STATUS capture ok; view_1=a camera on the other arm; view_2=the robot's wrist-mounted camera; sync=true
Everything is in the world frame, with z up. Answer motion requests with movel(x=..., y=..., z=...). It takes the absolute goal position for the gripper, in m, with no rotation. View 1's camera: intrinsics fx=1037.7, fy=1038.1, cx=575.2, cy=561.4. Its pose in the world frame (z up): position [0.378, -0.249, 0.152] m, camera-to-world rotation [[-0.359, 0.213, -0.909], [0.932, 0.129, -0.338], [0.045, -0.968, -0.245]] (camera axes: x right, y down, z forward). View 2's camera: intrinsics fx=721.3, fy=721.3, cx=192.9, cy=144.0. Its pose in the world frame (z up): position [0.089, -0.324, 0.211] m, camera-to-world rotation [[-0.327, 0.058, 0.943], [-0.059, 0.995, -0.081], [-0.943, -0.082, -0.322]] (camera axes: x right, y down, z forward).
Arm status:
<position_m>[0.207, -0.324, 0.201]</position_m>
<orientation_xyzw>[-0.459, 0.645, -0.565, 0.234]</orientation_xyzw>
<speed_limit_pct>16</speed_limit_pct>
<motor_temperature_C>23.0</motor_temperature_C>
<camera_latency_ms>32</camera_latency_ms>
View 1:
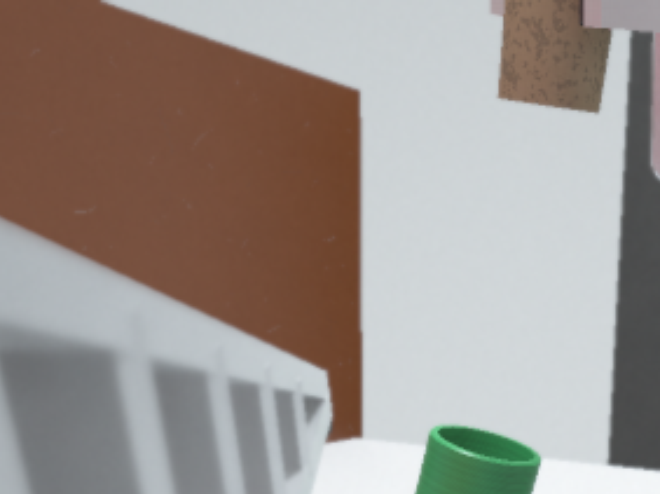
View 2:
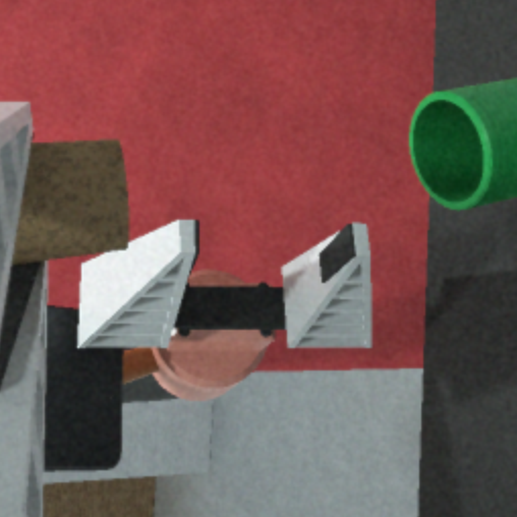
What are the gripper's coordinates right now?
[0.207, -0.324, 0.201]
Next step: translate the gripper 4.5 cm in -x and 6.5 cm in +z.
movel(x=0.162, y=-0.324, z=0.266)
